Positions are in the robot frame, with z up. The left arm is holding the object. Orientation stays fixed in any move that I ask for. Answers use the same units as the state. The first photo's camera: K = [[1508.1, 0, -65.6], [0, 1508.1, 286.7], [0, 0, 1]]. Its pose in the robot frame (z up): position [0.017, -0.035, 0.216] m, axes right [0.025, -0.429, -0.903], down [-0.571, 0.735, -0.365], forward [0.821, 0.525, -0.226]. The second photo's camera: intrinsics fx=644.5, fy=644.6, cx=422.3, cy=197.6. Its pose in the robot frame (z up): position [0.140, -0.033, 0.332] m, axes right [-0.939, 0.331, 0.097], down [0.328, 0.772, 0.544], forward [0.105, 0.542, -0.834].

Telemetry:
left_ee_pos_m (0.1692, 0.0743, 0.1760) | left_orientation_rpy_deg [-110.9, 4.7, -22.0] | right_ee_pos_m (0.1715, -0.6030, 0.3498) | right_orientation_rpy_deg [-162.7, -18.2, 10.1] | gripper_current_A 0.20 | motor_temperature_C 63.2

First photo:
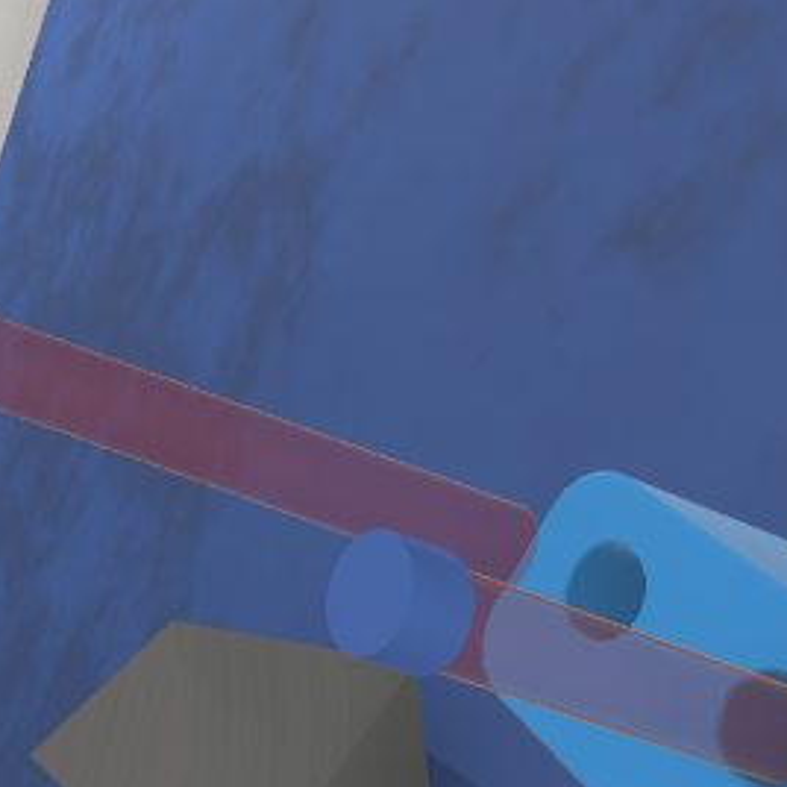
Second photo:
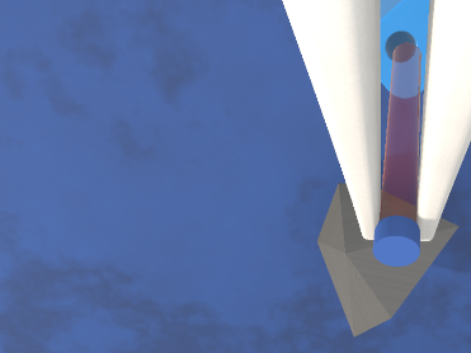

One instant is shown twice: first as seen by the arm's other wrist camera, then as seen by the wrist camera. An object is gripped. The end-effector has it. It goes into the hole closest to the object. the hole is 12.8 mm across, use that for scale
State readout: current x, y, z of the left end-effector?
(0.1692, 0.0743, 0.1760)
